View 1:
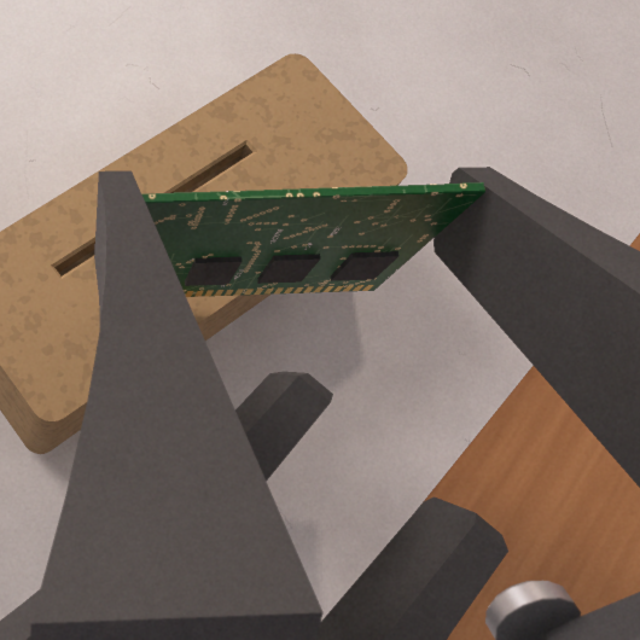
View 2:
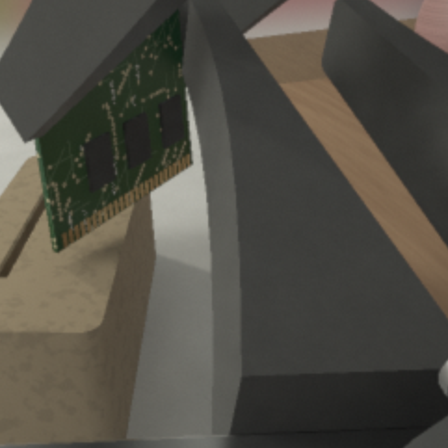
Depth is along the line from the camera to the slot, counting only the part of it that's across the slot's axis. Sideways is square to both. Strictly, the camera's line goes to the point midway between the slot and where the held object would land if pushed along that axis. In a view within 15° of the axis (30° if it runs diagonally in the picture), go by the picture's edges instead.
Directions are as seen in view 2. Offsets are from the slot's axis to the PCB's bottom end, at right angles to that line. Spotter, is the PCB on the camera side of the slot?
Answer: Yes
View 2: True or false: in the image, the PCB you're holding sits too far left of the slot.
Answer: False
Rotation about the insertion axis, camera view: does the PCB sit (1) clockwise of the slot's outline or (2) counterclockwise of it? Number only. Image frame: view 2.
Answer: 1
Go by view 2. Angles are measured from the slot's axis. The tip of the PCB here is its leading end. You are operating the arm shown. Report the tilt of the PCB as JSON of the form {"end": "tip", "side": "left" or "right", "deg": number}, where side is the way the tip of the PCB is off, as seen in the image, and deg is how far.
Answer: {"end": "tip", "side": "right", "deg": 1.7}
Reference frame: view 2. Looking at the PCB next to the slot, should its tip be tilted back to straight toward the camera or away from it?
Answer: Its tip should be tilted back toward the camera.
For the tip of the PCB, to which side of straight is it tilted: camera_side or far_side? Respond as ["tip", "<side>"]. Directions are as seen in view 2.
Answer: ["tip", "far_side"]
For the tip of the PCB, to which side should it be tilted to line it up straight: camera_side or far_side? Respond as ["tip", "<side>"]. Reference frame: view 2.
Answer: ["tip", "camera_side"]
